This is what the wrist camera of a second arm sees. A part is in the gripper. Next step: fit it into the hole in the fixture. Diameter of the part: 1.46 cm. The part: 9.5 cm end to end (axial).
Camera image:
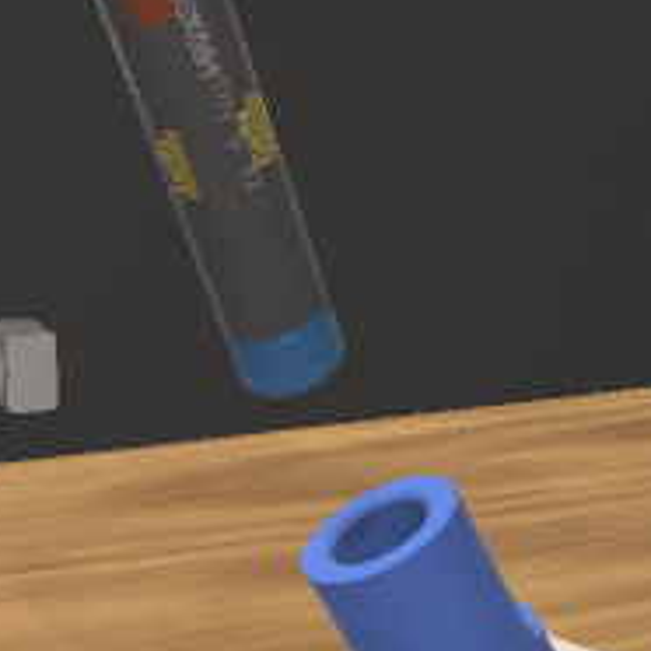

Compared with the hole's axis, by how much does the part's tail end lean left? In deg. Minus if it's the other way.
-8
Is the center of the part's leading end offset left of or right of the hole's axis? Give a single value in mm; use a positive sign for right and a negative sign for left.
+0.7
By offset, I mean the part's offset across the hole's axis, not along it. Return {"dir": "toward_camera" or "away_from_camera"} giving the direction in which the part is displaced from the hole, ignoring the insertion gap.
{"dir": "toward_camera"}
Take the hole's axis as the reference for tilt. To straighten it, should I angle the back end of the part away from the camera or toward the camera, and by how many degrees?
Away from the camera, 10 degrees
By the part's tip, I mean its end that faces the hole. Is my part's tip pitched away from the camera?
Yes.
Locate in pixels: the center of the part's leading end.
[295, 369]
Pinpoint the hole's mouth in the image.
[377, 528]
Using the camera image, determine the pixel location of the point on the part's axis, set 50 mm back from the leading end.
[167, 11]
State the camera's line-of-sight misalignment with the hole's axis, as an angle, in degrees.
64°
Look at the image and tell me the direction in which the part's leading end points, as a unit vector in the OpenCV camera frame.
[0.34, 0.70, 0.62]
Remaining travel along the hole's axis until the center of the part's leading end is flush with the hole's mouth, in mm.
29.6 mm
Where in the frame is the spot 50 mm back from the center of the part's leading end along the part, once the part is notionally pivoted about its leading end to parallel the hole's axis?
[105, 28]
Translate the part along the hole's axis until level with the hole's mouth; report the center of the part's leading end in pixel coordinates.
[388, 538]
